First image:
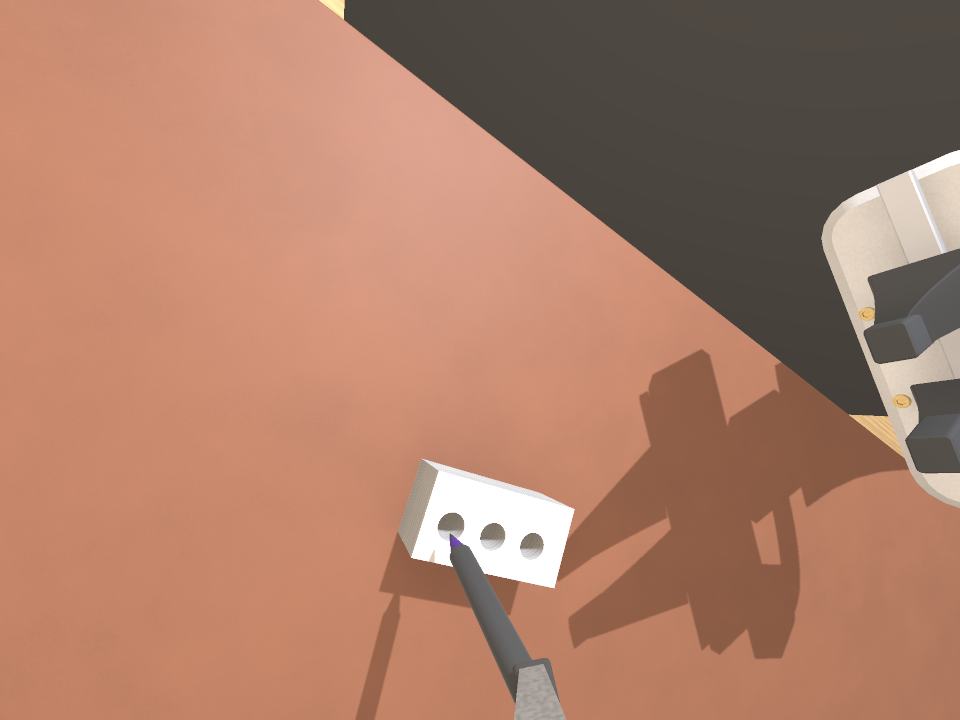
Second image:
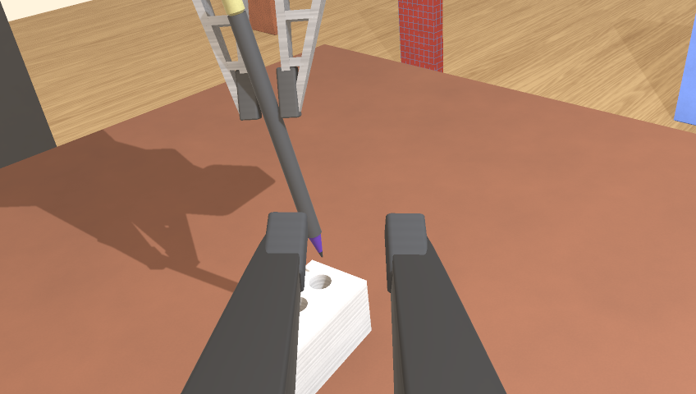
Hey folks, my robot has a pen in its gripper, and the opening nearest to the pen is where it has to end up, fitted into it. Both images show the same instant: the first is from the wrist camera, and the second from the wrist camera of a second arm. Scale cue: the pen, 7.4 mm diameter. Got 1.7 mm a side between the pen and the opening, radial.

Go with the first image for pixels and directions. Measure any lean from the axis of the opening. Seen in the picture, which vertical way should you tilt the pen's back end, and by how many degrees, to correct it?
Up, 10.8°

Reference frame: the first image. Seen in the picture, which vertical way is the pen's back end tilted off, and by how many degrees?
Down, 10.8°

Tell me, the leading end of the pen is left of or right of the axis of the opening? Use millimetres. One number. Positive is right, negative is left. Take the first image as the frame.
-3.8

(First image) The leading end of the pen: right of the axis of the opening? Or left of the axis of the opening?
Left

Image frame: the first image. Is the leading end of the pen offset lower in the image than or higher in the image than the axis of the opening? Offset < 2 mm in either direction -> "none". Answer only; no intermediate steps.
none
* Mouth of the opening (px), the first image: (451,526)
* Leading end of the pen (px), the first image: (450,534)
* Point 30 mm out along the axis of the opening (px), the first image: (477,554)
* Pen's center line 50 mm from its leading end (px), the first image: (502,638)
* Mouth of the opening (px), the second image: (320,281)
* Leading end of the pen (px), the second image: (322,257)
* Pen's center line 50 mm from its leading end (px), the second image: (288,162)
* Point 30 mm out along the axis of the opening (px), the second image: (312,229)
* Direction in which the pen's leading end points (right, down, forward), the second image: [0.26, 0.85, 0.45]
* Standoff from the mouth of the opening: 12.0 mm
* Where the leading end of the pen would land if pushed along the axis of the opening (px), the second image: (325,277)
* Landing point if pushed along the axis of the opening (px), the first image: (441,524)
